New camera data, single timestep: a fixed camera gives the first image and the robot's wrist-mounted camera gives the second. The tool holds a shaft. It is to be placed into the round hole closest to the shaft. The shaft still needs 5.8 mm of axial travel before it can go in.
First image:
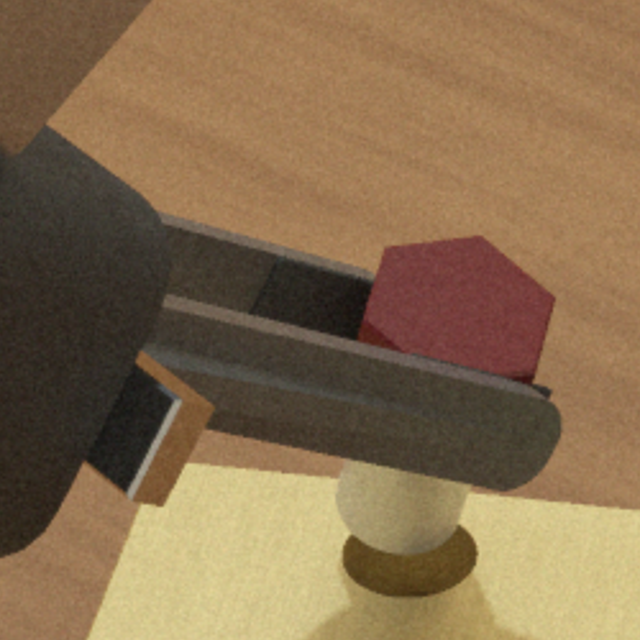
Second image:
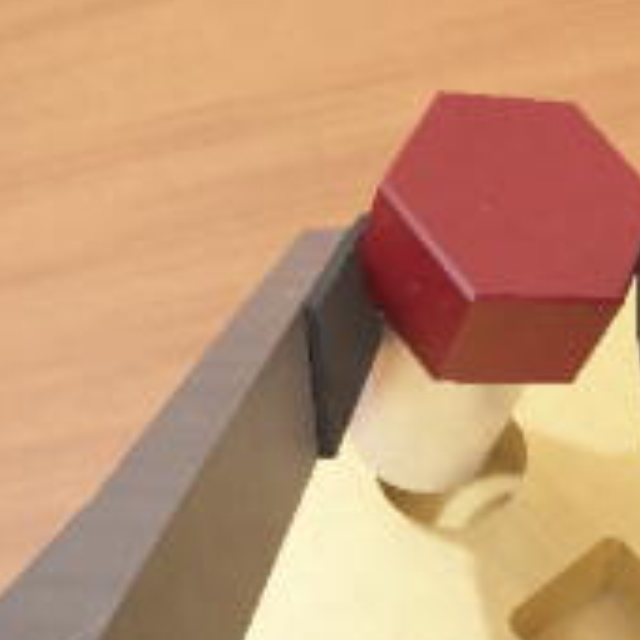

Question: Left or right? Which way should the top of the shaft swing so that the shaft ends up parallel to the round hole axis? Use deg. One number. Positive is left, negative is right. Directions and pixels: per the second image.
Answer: 18
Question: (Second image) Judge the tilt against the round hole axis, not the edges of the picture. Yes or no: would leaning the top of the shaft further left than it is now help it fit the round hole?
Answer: yes
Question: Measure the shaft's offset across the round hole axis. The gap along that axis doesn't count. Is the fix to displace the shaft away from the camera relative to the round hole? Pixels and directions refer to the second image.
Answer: No
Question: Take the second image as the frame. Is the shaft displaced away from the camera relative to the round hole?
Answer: Yes
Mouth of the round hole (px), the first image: [409, 554]
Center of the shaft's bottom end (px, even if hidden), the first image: [396, 507]
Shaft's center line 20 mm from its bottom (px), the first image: [425, 419]
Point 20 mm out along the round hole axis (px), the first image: [407, 437]
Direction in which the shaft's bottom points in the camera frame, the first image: [-0.30, 0.60, 0.74]
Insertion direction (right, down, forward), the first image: [-0.07, 0.79, 0.60]
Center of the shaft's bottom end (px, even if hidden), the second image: [417, 429]
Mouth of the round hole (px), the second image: [449, 456]
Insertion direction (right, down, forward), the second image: [0.01, 0.58, 0.82]
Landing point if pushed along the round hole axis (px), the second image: [422, 453]
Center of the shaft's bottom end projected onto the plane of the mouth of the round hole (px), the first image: [397, 541]
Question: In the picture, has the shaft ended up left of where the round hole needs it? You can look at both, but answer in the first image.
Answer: Yes
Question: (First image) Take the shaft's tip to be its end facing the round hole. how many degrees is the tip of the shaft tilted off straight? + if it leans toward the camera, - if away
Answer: -15°
